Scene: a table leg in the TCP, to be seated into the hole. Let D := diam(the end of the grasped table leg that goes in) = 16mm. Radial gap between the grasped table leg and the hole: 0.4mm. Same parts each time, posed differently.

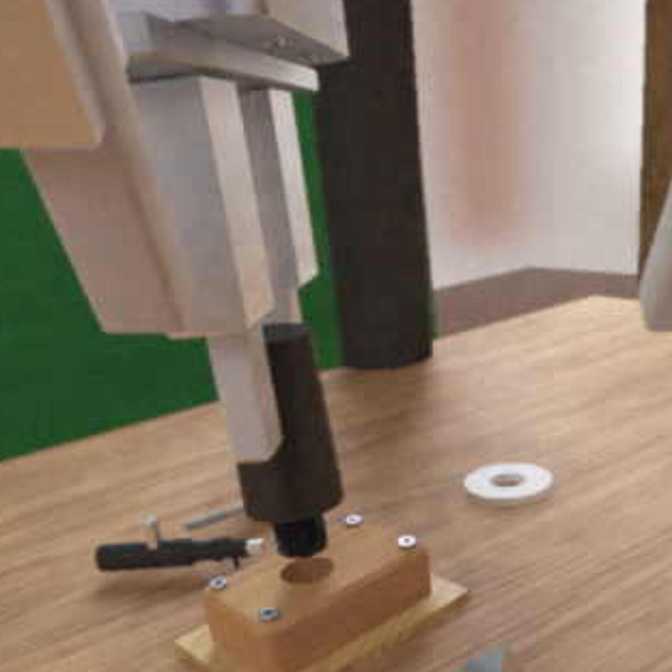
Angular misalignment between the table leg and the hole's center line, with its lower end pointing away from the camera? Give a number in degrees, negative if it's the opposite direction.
0
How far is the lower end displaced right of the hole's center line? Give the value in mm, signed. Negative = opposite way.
0.0

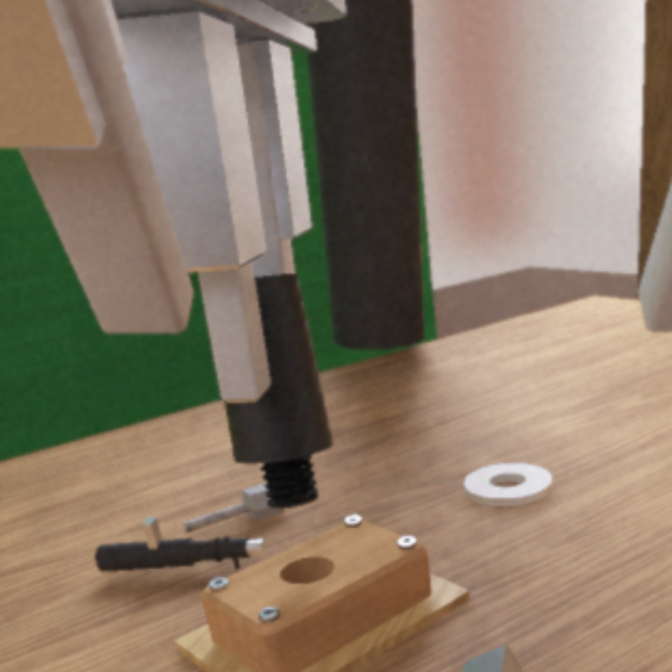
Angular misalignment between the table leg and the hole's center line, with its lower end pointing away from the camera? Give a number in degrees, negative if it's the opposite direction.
-10
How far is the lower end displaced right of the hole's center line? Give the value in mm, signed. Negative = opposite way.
-0.3
